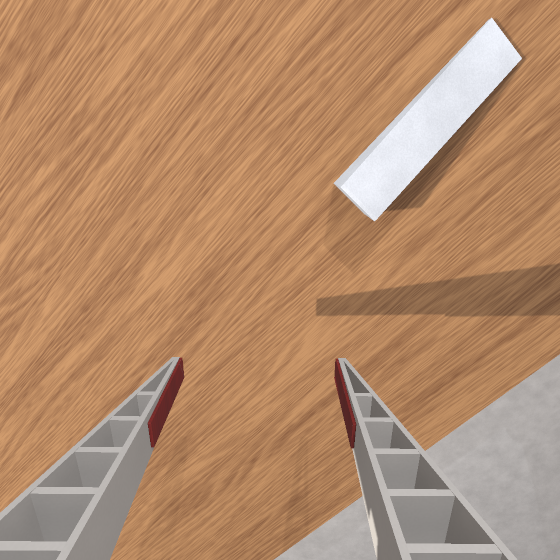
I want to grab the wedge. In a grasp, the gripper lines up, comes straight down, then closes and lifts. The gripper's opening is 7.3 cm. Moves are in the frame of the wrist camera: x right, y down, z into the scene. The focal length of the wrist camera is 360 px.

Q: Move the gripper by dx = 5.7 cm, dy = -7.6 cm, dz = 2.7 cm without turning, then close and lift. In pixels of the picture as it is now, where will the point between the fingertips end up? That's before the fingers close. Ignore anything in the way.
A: (363, 219)

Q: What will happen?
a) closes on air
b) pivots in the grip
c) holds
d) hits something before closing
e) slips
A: e

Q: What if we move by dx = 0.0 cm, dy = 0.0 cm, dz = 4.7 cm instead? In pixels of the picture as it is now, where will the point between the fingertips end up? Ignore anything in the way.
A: (263, 348)

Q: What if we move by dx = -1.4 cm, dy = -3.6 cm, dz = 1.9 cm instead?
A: (235, 292)

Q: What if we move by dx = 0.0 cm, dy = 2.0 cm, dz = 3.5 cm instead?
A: (262, 386)

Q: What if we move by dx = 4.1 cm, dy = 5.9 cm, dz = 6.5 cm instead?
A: (326, 433)

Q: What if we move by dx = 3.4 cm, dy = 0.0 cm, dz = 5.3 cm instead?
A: (317, 347)

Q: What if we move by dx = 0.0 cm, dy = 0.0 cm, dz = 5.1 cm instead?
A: (263, 347)

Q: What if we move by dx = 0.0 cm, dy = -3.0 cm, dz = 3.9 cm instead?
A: (263, 301)

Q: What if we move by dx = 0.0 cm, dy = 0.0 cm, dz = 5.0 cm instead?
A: (263, 348)
